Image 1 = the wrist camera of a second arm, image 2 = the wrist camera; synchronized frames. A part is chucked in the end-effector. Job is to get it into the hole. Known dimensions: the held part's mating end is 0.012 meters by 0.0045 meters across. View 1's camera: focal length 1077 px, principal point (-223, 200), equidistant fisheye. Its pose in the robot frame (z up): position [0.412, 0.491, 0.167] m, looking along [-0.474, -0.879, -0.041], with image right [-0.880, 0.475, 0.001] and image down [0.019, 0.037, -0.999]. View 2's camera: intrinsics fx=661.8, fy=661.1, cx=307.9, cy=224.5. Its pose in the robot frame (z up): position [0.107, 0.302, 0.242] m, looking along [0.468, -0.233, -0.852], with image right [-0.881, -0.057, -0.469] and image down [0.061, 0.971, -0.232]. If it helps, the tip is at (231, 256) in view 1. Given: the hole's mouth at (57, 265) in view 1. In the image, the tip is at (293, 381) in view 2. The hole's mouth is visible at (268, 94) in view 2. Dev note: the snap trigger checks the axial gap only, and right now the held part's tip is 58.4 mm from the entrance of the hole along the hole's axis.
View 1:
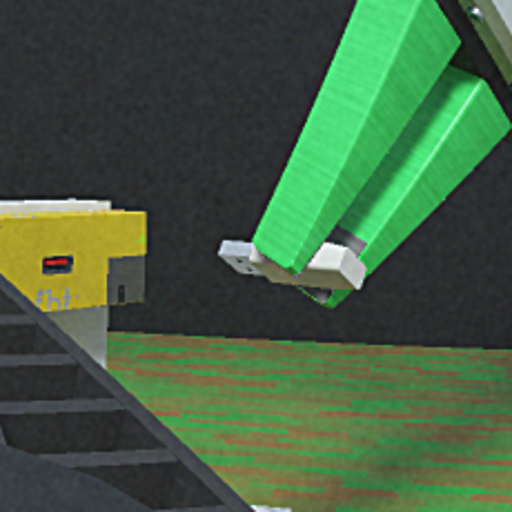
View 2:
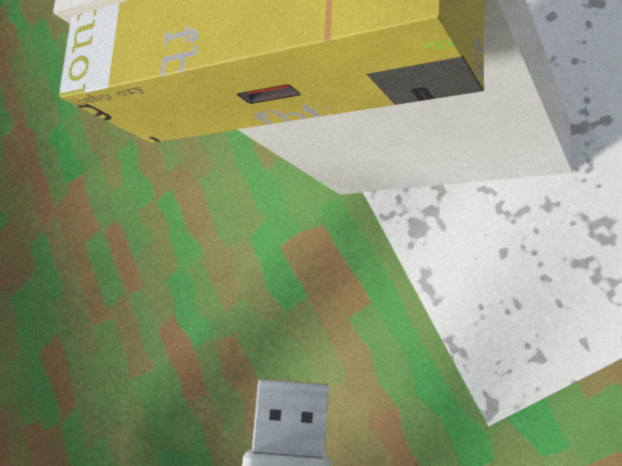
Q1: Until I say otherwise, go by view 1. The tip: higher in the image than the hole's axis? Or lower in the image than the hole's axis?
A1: higher
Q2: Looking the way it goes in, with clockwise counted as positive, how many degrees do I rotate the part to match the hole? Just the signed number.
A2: -30
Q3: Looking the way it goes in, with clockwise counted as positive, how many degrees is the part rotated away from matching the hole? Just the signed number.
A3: +30
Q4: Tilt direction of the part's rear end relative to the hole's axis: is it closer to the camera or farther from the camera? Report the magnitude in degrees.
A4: closer, 1°
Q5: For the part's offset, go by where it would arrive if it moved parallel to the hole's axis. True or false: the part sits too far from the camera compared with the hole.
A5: True
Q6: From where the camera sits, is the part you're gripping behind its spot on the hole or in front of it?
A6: Behind
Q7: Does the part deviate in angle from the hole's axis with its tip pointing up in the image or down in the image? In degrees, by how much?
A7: 0°
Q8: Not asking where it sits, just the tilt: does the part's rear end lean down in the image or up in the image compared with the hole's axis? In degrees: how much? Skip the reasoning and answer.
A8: 0°
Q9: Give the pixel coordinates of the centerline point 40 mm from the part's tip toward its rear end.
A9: (347, 267)
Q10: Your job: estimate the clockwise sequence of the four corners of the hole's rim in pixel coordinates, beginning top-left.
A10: (43, 258), (72, 256), (71, 271), (43, 273)
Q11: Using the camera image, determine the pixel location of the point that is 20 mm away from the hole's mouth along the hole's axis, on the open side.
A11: (102, 270)
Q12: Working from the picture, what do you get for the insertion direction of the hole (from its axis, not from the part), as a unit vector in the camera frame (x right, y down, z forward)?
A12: [-0.47, -0.04, 0.88]
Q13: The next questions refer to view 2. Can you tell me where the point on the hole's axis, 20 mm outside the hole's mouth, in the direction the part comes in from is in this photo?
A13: (261, 185)
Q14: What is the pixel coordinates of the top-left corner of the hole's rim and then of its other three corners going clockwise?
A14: (237, 94), (288, 84), (299, 94), (250, 103)
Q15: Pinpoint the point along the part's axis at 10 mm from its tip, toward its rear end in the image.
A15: (289, 441)
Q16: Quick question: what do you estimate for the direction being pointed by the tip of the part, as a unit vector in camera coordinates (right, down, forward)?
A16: [0.08, -0.97, 0.22]
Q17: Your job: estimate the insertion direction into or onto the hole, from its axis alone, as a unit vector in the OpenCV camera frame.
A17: [0.06, -0.97, 0.23]
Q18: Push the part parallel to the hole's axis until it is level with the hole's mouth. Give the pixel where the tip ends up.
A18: (312, 70)
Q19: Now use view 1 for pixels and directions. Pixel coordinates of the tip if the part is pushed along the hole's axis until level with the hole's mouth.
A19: (89, 243)
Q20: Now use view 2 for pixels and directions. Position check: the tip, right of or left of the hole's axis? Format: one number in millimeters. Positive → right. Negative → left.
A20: 8.5
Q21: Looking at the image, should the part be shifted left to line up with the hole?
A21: Yes
